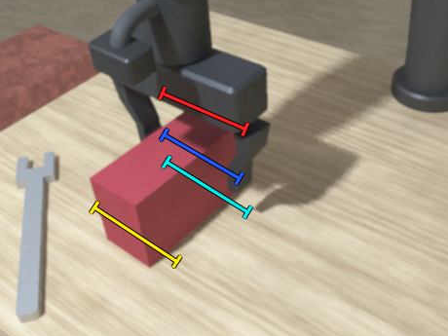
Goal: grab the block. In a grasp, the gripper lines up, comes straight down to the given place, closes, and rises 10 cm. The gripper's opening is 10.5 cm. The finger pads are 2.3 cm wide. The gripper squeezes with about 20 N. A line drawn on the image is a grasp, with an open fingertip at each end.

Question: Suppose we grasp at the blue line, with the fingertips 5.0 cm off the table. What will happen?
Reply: It's held firmly, and lifts cleanly.
